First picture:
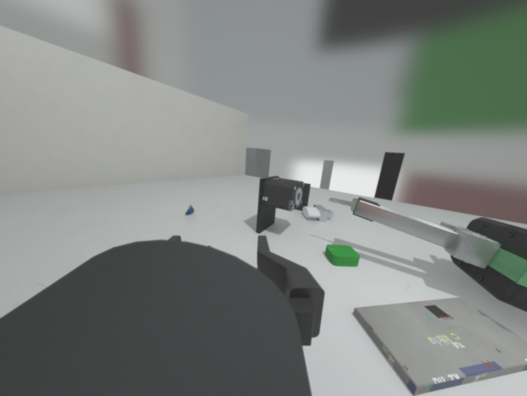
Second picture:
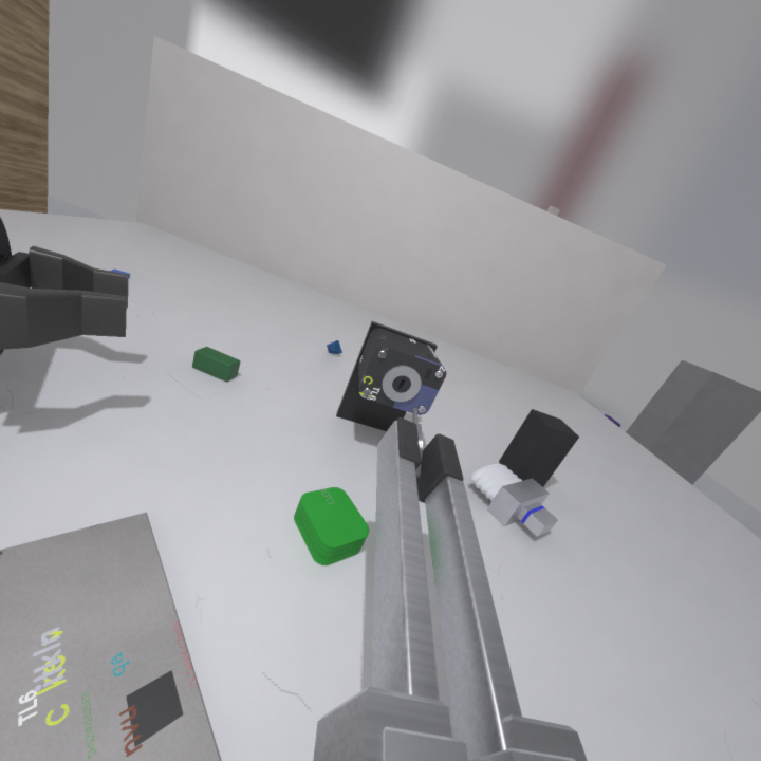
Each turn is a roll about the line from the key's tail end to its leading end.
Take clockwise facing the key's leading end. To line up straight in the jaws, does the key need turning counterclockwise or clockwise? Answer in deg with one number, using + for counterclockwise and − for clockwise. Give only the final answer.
25.7

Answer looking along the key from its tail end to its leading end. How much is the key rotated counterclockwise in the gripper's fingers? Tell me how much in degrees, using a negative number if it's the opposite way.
25.7

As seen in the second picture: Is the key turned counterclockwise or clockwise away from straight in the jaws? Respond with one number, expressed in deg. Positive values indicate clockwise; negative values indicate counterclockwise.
-25.7

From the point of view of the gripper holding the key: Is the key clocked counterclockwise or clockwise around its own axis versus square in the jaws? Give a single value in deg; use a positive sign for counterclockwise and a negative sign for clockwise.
25.7
